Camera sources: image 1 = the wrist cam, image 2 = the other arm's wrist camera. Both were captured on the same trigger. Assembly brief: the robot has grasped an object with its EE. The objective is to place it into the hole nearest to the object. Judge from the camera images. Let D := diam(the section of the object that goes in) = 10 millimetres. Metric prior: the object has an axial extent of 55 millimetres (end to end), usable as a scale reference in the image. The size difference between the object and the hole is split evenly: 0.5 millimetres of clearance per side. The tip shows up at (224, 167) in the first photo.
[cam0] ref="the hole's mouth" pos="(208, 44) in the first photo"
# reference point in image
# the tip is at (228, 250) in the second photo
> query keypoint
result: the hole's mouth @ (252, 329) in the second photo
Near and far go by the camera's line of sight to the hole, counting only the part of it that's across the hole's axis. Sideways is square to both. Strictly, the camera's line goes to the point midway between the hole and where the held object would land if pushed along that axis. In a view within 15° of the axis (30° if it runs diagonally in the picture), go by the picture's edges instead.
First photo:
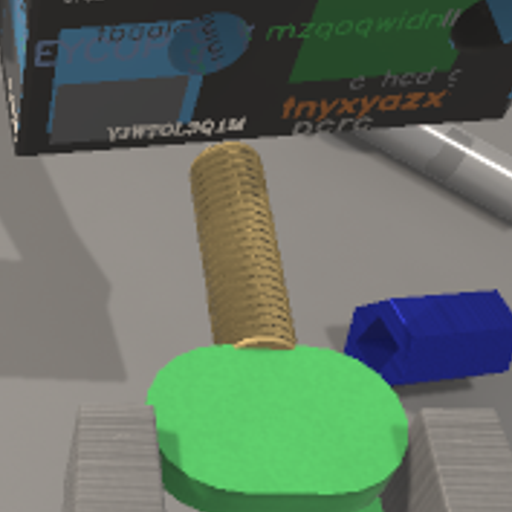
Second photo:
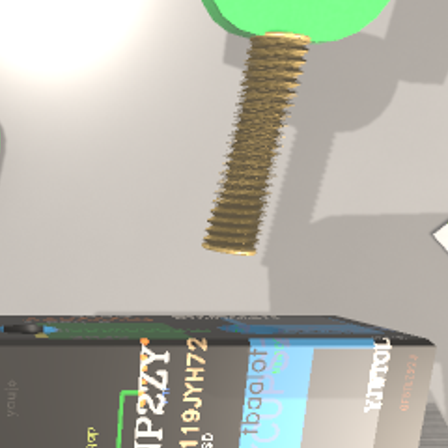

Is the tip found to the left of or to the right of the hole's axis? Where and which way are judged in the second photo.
left

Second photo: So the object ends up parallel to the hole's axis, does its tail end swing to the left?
yes

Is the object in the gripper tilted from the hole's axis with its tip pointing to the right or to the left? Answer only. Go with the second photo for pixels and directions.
left

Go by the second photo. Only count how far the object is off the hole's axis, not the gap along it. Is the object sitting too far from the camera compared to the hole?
Yes

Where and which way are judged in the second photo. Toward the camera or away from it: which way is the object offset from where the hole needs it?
Away

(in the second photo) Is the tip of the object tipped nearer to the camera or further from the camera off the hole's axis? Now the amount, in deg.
4° further

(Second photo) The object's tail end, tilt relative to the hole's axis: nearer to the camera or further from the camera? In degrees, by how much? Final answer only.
4° nearer
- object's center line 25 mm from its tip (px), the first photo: (248, 304)
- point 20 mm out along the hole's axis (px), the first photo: (238, 159)
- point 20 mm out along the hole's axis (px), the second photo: (265, 208)
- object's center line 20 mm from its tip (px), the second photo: (257, 131)
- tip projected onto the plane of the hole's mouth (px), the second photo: (221, 321)
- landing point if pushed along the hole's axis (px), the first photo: (206, 97)
